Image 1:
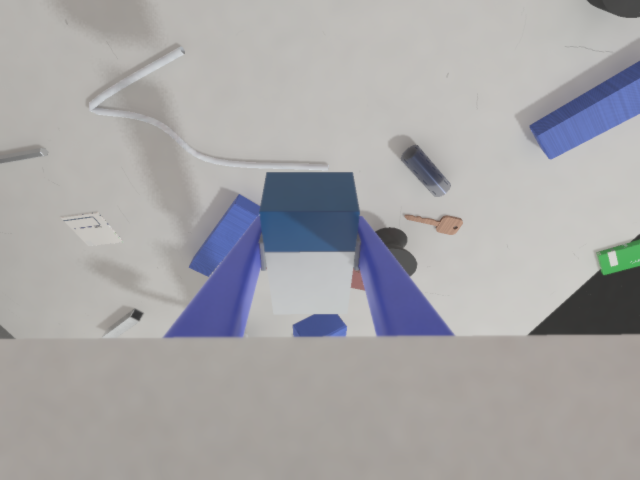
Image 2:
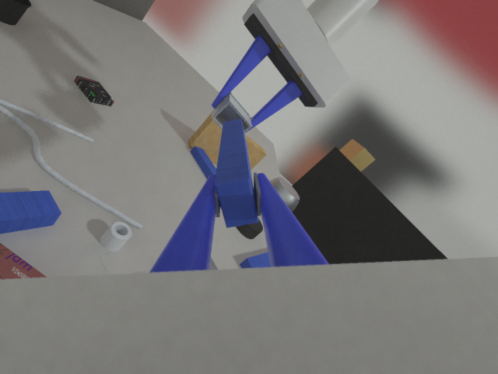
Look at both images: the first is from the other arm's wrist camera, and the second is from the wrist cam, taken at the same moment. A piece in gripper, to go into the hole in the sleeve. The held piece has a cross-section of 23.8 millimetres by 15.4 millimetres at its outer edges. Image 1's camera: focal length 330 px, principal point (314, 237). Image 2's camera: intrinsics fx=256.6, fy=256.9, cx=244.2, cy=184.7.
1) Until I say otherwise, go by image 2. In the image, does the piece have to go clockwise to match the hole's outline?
No.
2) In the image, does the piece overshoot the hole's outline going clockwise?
Yes.
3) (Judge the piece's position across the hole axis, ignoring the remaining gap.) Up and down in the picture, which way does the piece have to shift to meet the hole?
Up
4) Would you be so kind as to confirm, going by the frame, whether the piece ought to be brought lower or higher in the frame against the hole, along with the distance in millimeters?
Higher, 3.6 mm
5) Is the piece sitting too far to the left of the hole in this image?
No
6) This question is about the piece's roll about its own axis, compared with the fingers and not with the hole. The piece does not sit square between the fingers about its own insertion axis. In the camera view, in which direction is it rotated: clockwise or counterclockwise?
Counterclockwise
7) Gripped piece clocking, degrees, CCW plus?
+10°
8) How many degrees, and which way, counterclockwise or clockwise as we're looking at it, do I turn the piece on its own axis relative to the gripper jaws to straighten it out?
10 degrees clockwise
